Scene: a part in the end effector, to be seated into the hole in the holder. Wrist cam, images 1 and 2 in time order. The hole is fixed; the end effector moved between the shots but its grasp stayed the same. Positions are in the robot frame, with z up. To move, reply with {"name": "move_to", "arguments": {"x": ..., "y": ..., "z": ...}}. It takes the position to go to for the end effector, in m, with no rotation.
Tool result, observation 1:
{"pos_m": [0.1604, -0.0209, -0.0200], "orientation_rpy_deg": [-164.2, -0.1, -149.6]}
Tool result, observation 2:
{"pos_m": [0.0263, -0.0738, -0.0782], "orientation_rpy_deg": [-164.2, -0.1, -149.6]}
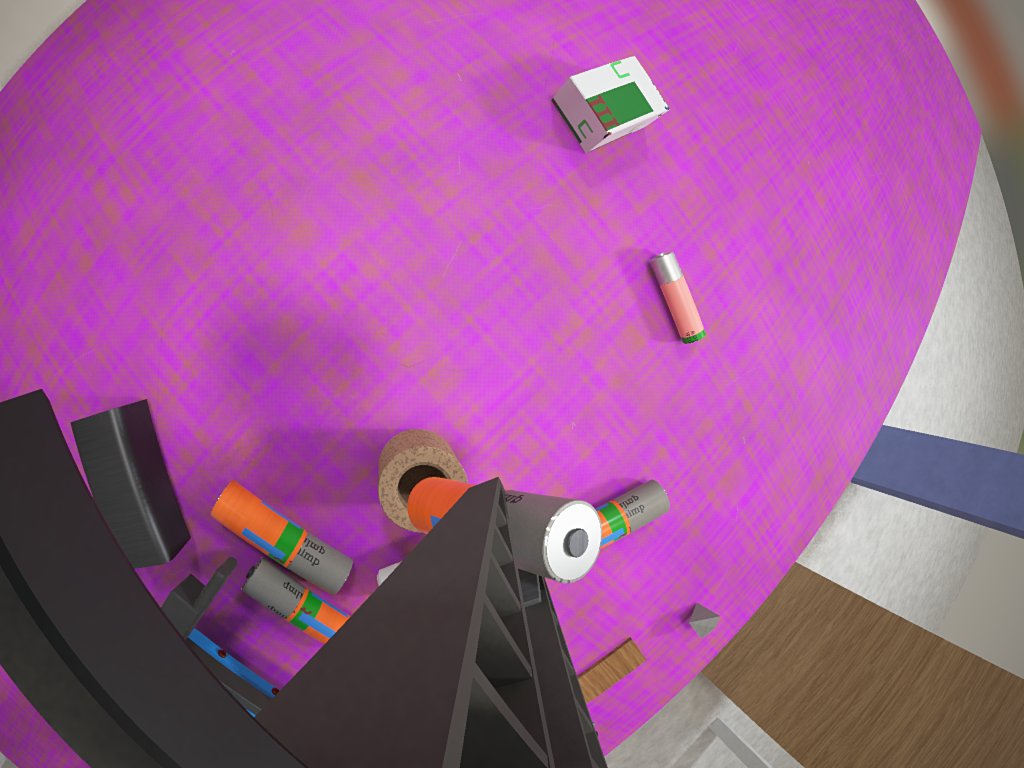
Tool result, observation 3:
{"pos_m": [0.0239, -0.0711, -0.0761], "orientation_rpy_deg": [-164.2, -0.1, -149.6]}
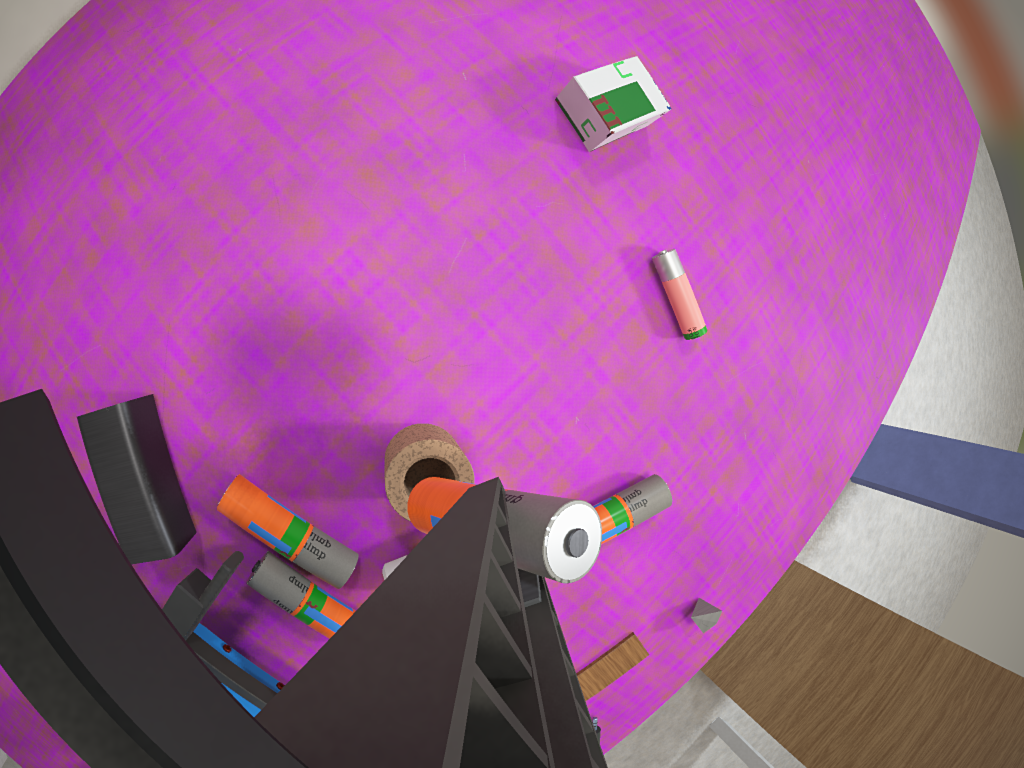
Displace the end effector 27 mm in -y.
{"name": "move_to", "arguments": {"x": 0.0239, "y": -0.0981, "z": -0.0761}}

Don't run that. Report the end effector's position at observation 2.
[0.0263, -0.0738, -0.0782]
